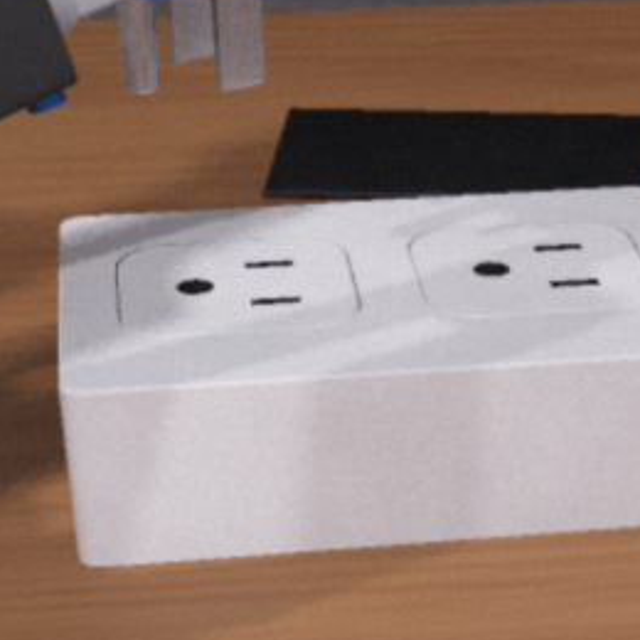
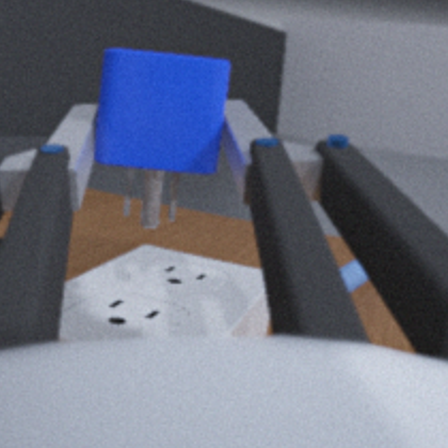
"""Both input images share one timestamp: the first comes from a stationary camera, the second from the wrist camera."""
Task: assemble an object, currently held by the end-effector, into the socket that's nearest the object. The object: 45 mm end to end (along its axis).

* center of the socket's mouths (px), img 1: [236, 284]
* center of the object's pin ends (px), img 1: [182, 80]
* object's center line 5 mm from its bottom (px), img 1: [179, 42]
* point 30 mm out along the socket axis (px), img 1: [223, 76]
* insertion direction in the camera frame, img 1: [0.00, 0.82, 0.57]
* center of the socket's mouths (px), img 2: [126, 314]
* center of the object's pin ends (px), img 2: [148, 220]
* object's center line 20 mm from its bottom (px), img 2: [156, 148]
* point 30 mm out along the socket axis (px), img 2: [136, 219]
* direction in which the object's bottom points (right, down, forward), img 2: [-0.10, 0.99, 0.04]
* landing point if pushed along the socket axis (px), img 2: [137, 326]
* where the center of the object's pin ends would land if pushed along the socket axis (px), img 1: [199, 305]

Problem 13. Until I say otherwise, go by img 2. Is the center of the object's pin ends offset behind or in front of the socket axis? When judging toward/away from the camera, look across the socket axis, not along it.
in front

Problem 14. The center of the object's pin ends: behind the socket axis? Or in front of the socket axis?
in front

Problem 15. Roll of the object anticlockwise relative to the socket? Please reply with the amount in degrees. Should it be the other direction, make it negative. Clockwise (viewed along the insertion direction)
26

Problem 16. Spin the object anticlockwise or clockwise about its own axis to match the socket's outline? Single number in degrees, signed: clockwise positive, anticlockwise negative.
26

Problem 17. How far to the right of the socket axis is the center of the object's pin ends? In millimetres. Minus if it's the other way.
3.5

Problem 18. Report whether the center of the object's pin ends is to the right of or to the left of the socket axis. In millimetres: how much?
3.5 mm right
